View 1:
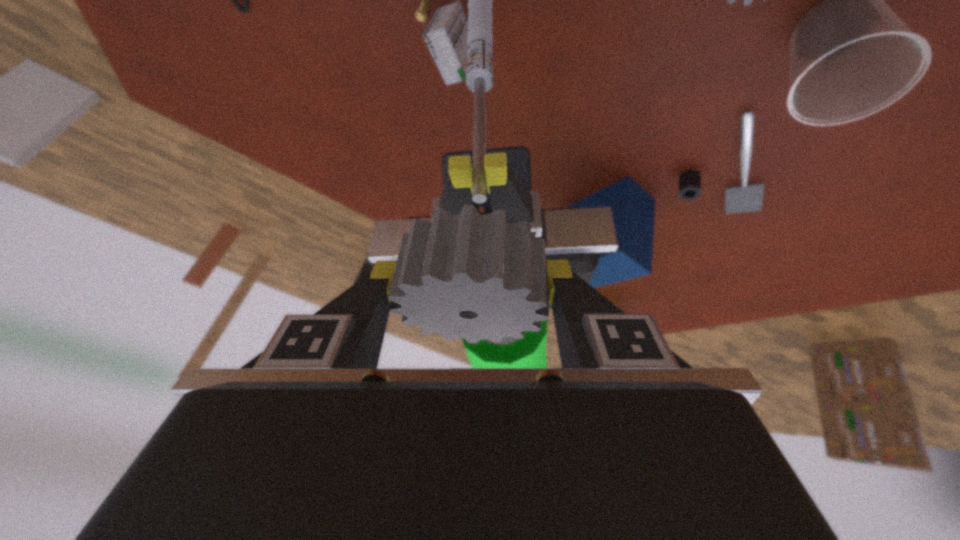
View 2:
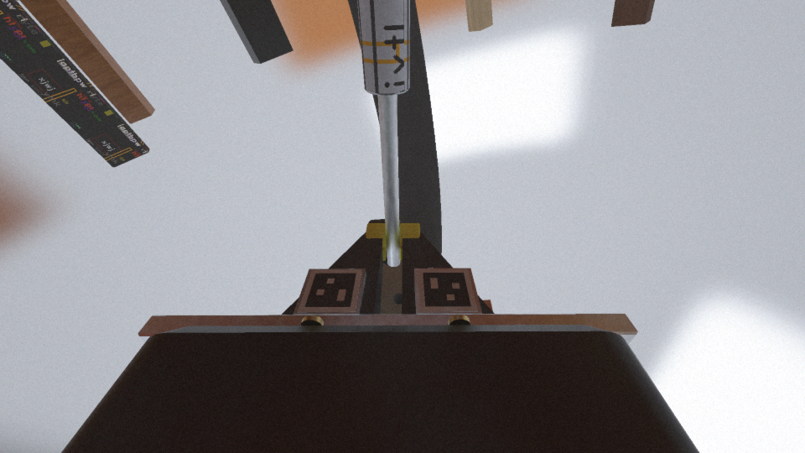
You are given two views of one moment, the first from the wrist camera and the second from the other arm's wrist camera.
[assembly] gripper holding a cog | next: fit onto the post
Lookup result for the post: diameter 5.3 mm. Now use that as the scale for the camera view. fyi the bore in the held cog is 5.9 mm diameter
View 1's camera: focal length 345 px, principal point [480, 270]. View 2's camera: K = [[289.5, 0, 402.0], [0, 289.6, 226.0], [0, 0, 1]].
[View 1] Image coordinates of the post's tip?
[479, 198]
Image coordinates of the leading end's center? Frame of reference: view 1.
[474, 254]
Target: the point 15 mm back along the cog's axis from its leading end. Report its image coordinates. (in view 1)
[470, 292]
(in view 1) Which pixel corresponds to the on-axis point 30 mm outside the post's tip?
[479, 271]
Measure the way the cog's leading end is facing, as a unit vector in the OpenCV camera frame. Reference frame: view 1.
[0.07, -0.84, 0.53]
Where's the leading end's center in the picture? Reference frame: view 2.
[399, 298]
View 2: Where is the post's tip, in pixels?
[393, 262]
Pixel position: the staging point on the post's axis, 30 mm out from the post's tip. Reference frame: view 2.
[395, 307]
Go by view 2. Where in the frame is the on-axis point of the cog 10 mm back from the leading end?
[400, 309]
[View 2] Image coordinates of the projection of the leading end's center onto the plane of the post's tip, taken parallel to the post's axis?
[398, 262]
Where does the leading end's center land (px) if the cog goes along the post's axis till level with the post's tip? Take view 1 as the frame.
[474, 199]
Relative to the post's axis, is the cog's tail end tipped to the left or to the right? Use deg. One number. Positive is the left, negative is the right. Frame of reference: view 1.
4
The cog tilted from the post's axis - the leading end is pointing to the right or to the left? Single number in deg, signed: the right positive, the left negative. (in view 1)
4
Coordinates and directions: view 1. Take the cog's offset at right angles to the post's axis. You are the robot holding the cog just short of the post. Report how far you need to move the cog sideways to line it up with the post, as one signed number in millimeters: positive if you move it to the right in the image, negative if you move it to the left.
+1.7 mm
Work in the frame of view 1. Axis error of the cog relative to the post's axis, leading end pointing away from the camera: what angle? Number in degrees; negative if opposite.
6
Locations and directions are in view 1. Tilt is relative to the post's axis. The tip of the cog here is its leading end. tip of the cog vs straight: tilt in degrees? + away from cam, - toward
+6°
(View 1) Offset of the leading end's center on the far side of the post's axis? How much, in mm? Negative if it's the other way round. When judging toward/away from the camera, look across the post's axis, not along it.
0.2
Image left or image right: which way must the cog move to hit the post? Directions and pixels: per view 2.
Image left
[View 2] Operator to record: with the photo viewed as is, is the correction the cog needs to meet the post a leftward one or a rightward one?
Leftward
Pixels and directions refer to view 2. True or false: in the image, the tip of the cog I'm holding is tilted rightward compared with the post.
False
